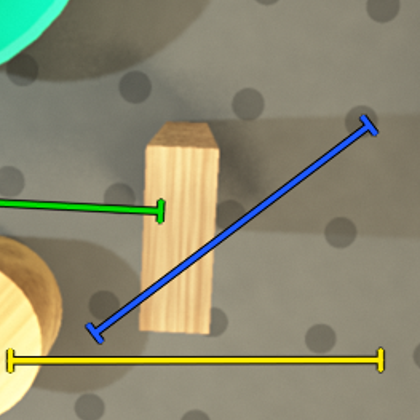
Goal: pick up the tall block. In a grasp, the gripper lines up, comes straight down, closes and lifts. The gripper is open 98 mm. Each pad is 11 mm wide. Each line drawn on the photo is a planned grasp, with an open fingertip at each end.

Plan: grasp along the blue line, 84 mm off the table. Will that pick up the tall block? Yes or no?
Yes
